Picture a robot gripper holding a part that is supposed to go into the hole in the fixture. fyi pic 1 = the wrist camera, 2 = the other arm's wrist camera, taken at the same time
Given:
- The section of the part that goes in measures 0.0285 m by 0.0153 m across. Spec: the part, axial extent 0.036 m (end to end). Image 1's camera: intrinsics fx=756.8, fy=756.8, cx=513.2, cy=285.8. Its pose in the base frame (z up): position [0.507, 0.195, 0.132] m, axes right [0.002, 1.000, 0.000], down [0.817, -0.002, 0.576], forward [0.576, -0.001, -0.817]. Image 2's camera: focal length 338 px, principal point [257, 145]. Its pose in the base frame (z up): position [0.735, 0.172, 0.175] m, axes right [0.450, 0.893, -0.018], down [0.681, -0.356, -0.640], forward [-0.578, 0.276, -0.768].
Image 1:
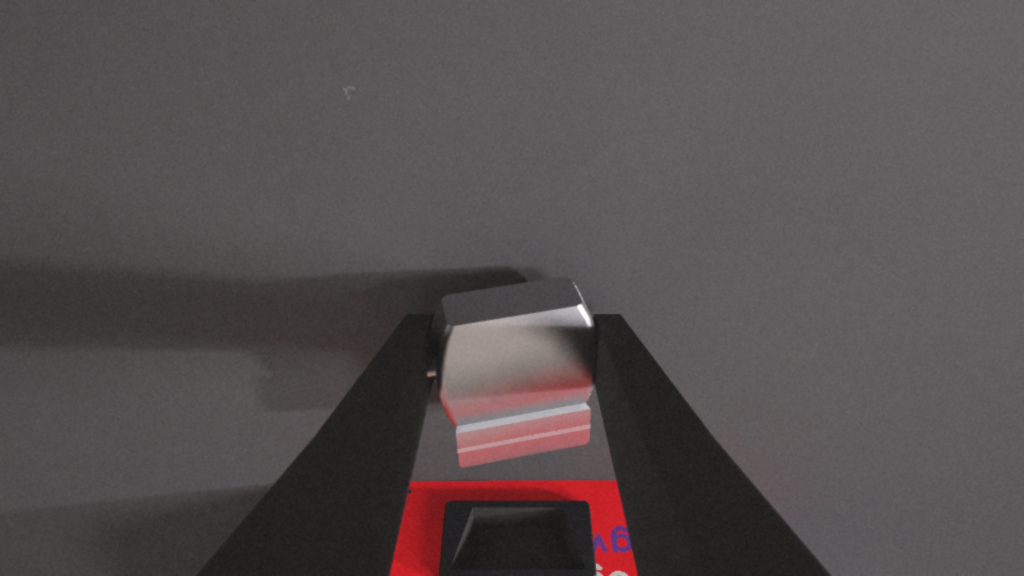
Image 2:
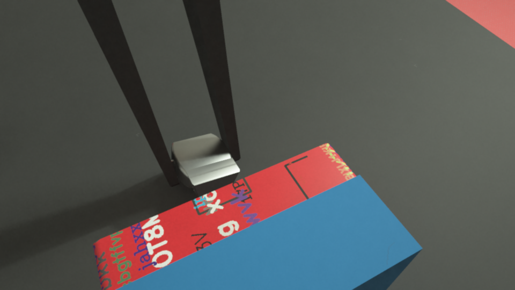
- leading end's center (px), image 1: [517, 431]
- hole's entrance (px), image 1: [517, 537]
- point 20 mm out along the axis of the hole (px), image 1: [517, 481]
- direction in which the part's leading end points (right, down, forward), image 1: [0.04, 0.81, 0.58]
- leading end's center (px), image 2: [216, 186]
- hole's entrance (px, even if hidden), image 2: [237, 225]
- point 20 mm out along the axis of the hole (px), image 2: [222, 194]
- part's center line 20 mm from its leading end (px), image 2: [202, 161]
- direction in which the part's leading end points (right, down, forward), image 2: [0.48, 0.67, -0.57]
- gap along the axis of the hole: 29.8 mm
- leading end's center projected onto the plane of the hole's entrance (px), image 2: [238, 230]
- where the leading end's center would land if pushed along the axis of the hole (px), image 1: [517, 517]
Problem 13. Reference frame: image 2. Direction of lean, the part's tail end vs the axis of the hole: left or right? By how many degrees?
2° left
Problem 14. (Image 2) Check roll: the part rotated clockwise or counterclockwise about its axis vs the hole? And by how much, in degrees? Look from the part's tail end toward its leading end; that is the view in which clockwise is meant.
12° counterclockwise
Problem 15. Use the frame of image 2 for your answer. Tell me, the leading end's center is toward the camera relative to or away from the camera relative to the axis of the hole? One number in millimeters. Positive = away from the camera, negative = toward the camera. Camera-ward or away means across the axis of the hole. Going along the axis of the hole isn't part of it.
5.7
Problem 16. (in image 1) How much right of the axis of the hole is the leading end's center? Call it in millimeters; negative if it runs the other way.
0.1
